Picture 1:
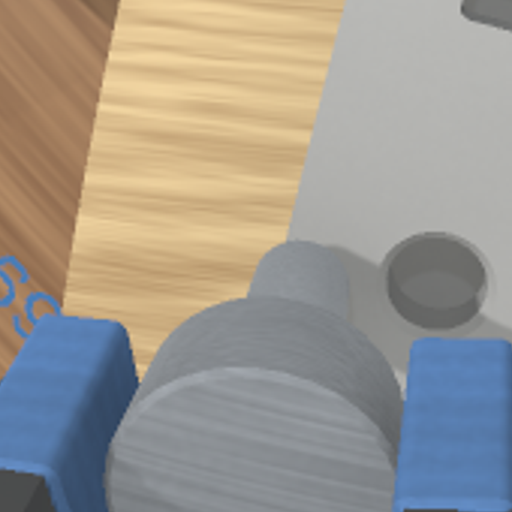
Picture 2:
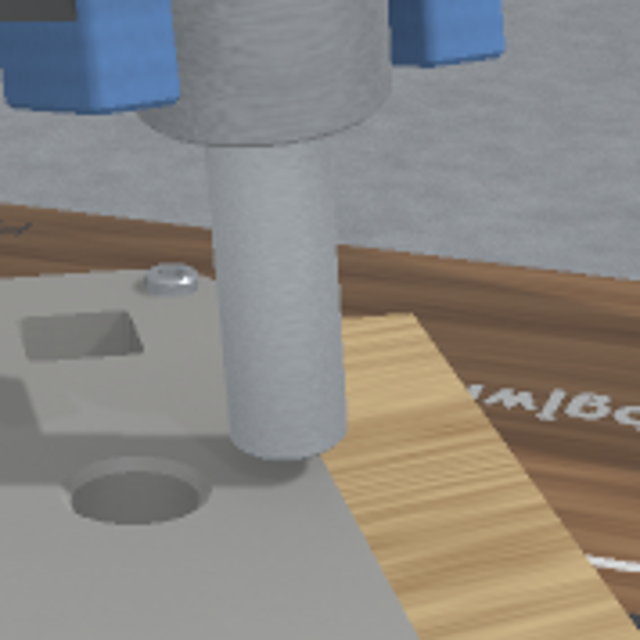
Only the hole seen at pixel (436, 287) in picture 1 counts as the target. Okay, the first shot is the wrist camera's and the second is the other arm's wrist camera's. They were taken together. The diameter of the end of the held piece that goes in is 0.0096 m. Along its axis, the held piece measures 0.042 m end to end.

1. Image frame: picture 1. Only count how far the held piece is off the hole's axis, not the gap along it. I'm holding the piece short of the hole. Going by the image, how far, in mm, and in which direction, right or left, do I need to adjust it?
13.0 mm, right
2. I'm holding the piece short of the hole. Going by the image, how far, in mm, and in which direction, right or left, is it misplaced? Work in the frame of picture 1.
13.0 mm, left
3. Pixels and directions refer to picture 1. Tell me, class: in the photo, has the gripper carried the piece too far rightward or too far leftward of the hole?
It has carried it too far leftward.
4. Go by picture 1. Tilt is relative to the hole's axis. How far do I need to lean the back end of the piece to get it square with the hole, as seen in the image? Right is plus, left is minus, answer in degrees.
-5°
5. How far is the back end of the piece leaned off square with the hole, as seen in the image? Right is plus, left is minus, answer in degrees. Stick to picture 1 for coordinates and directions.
5°
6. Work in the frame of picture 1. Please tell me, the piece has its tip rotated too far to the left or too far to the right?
Too far to the left.
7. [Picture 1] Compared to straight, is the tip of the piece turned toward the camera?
No
